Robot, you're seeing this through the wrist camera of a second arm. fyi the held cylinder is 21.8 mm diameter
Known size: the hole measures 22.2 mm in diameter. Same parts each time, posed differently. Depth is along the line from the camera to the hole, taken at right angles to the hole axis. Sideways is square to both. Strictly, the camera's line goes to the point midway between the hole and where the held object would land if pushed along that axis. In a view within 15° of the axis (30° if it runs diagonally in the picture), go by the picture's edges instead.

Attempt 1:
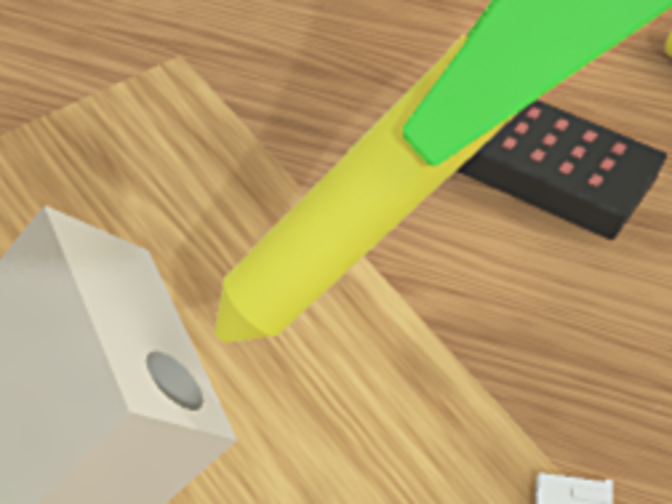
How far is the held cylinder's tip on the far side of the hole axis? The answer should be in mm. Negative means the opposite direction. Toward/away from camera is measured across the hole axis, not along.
0

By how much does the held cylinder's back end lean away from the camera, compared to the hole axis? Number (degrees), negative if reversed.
0

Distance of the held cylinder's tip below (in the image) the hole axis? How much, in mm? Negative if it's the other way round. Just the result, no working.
0
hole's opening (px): (175,380)

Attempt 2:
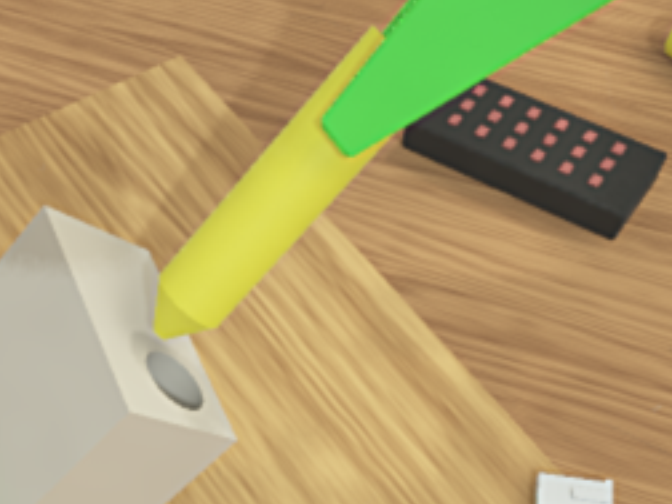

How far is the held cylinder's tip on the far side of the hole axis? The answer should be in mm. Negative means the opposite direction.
0

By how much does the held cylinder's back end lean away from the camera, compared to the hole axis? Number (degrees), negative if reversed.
6

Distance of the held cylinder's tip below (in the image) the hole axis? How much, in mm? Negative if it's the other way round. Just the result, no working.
-13
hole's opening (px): (175,380)

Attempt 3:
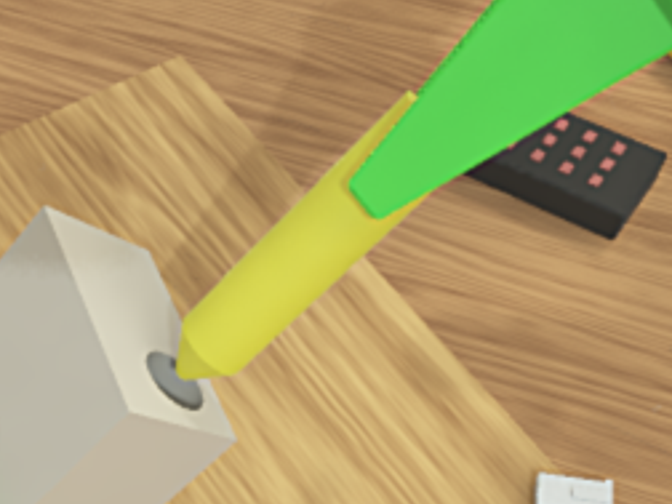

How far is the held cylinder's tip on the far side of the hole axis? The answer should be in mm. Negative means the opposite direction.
0

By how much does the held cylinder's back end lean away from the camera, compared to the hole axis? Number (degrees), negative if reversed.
0

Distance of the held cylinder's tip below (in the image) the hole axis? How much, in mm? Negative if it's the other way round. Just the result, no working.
0
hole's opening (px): (175,380)

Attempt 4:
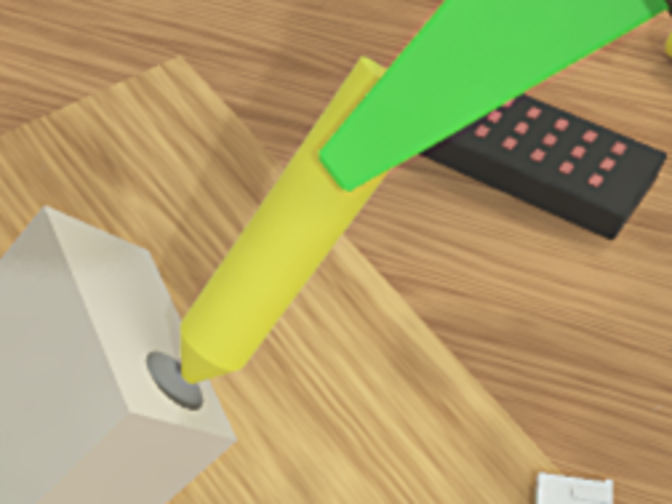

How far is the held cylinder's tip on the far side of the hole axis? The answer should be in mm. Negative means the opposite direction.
0

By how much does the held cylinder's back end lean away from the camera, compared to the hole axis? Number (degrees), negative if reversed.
-1

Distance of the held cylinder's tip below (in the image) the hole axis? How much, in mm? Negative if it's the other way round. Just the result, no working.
2
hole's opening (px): (175,380)

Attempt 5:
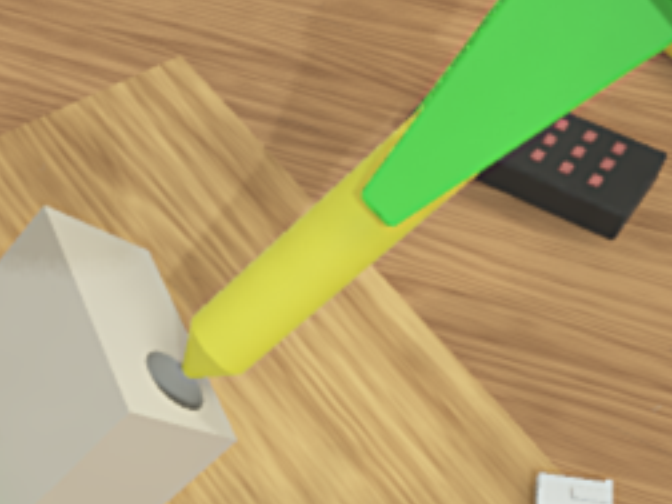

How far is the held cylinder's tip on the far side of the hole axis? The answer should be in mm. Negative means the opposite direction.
5

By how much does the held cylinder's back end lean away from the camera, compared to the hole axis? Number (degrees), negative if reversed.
2
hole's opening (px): (175,380)

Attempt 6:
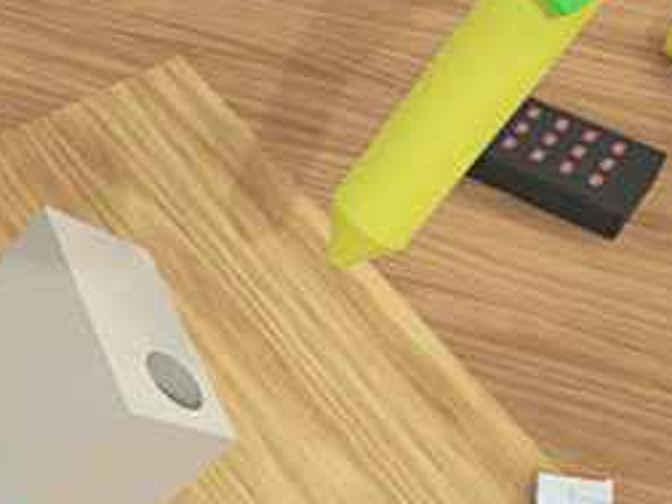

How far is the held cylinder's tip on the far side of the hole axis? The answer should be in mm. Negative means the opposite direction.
-8

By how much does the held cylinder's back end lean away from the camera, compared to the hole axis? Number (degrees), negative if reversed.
-2

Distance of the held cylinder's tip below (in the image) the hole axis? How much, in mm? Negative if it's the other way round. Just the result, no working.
7
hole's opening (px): (175,380)

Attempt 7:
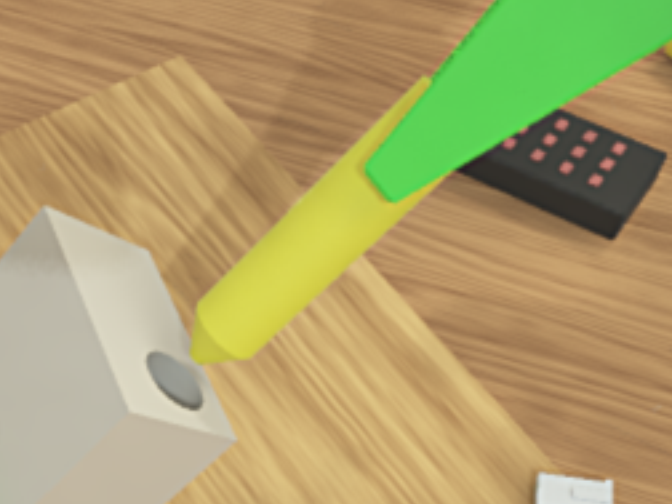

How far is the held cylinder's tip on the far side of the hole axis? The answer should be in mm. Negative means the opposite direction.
5

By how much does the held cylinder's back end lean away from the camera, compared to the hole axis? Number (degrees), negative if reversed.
0

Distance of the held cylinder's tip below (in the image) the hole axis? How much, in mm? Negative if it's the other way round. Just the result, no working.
-1
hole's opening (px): (175,380)
